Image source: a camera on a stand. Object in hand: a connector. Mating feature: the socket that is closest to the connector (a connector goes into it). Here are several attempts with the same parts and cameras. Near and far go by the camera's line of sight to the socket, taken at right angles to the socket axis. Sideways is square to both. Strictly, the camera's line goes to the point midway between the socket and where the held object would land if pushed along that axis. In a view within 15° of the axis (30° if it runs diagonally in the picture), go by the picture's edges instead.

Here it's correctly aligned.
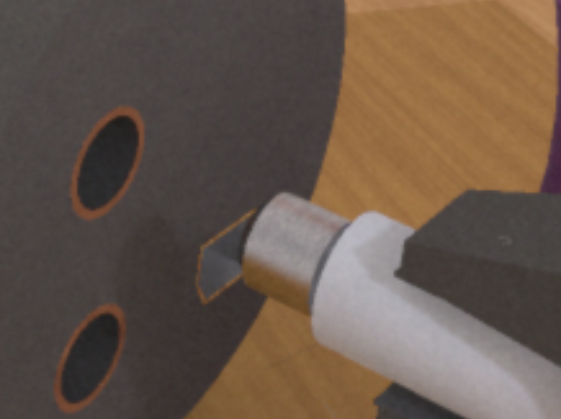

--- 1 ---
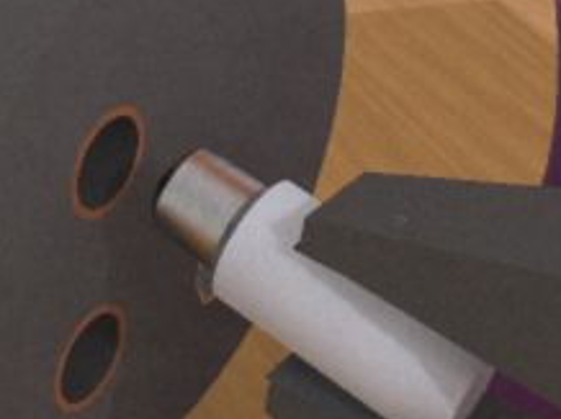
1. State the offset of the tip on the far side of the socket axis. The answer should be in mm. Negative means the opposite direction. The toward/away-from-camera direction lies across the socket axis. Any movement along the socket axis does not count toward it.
1

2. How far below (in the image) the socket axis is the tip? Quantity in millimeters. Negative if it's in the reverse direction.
-1

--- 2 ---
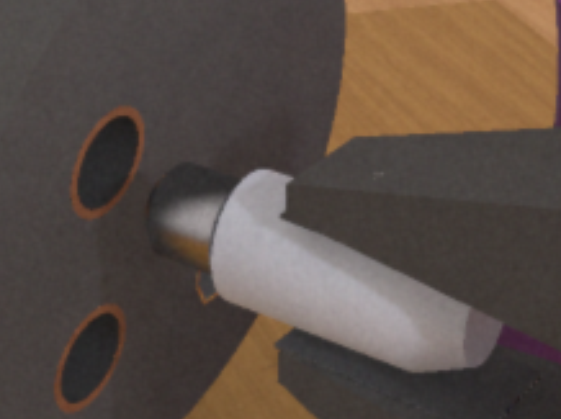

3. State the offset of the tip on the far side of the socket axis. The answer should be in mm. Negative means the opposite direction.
2

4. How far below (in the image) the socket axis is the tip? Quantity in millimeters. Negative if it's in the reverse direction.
2

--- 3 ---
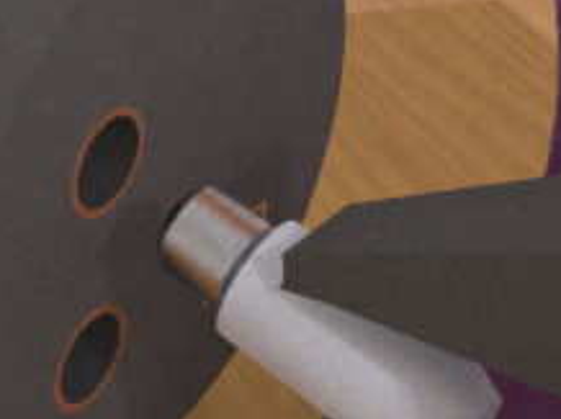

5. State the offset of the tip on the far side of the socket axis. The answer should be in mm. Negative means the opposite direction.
5

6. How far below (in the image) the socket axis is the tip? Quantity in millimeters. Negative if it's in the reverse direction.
3

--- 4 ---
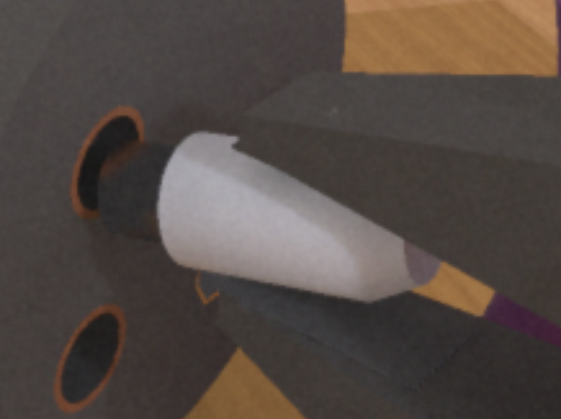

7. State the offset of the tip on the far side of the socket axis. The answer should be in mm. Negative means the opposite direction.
2

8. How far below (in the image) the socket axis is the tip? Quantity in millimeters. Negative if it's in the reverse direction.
2

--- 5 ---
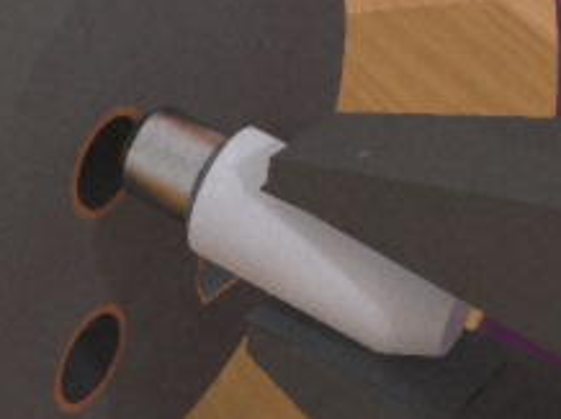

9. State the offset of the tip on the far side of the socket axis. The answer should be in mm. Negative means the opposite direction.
-5

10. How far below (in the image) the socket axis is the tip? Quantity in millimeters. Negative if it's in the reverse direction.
-4

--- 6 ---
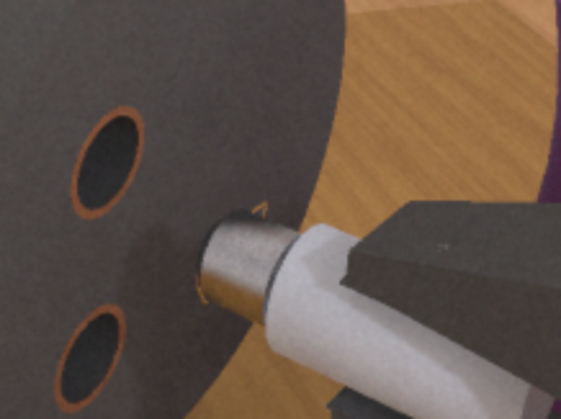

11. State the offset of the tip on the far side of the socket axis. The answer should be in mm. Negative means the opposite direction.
9

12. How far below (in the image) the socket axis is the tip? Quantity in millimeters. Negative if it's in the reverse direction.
4

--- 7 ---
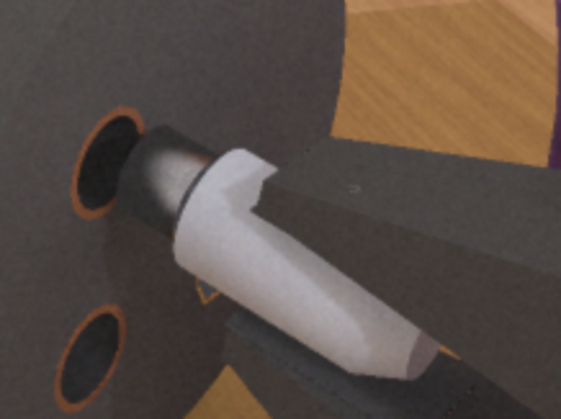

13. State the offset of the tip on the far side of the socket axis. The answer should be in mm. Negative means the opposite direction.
3

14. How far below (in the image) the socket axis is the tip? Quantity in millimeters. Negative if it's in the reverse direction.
-2
